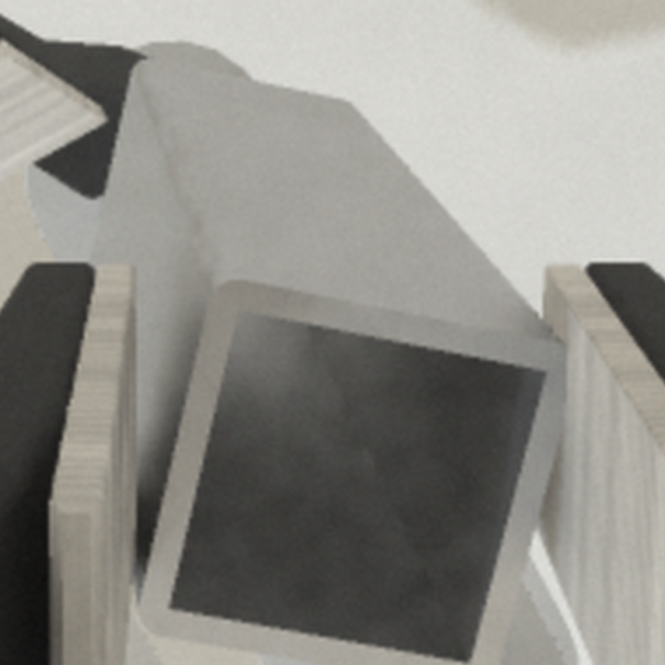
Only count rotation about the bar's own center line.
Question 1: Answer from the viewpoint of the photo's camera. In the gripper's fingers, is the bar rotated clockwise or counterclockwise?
Clockwise
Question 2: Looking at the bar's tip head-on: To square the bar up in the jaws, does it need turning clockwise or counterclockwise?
Clockwise
